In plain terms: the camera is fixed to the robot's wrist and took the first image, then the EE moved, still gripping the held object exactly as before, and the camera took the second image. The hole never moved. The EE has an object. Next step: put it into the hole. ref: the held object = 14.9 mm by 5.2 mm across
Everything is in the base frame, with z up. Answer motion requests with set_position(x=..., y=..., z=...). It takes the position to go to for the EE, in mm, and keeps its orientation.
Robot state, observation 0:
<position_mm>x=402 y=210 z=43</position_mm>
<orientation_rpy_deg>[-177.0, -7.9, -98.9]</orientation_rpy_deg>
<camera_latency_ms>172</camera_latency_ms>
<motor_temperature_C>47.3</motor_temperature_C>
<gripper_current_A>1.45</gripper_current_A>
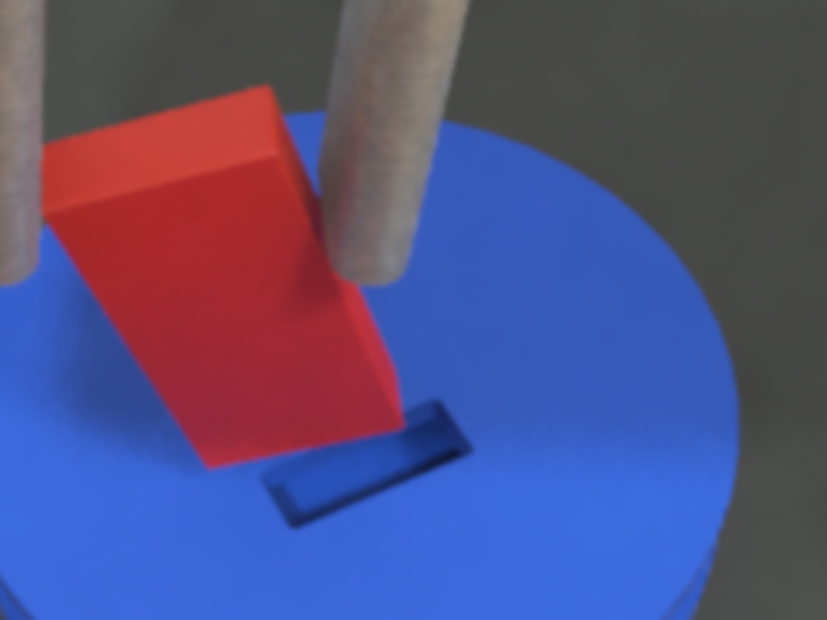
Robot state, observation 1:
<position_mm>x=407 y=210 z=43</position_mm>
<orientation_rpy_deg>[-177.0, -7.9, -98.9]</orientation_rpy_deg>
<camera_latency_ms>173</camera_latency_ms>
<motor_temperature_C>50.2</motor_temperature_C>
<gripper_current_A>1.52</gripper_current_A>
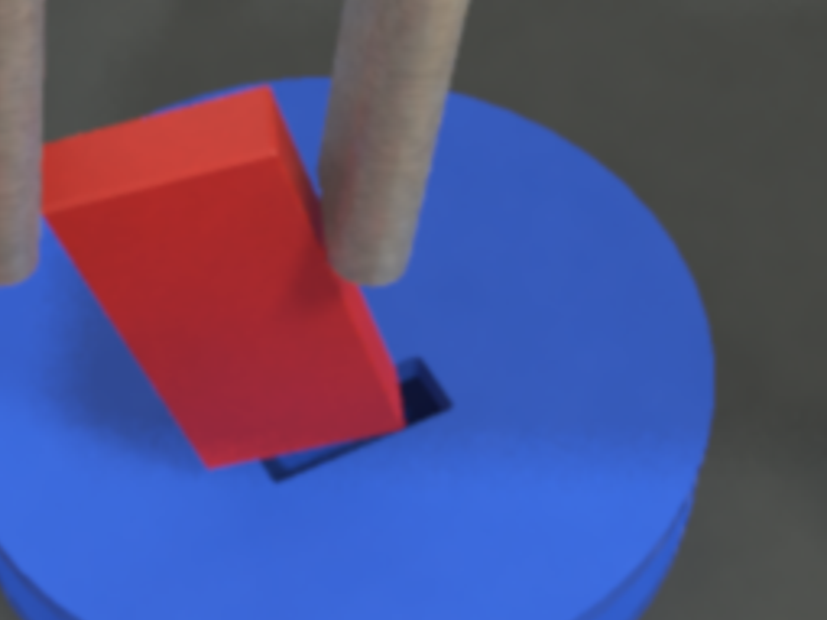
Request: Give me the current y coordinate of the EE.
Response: 210

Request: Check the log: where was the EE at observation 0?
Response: x=402 y=210 z=43
